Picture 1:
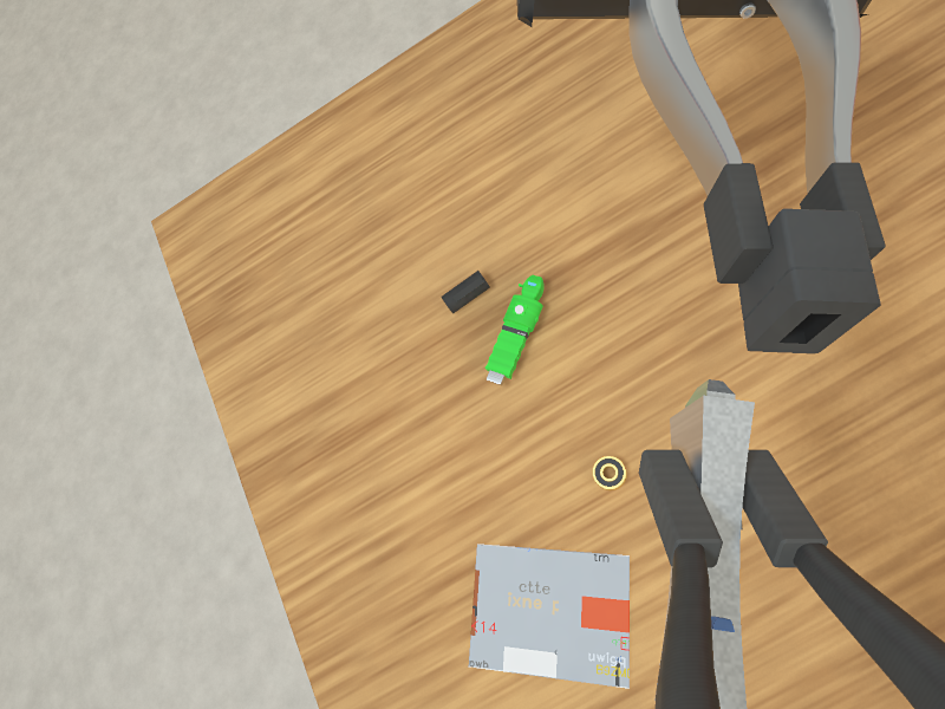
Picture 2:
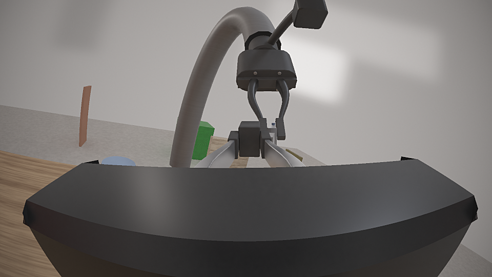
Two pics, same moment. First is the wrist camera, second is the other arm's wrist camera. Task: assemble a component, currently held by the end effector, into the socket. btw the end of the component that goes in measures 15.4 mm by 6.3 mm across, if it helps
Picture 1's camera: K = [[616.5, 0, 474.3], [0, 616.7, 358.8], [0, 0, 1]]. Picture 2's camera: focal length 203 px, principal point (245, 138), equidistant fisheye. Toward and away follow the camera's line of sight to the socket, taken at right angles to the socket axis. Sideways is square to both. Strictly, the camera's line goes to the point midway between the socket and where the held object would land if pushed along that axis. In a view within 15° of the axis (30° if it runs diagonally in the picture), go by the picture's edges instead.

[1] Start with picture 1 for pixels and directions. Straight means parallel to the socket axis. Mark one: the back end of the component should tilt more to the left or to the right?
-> right
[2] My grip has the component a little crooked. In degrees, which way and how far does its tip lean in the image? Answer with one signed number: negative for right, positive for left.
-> -8°
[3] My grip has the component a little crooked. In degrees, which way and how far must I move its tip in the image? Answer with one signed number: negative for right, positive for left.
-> 8°
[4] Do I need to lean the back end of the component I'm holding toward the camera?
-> Yes.
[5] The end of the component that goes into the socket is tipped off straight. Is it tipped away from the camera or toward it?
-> toward
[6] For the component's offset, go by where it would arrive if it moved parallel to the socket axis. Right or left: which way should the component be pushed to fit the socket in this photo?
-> It should be pushed to the right.
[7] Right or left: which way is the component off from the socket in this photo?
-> It's off to the left.
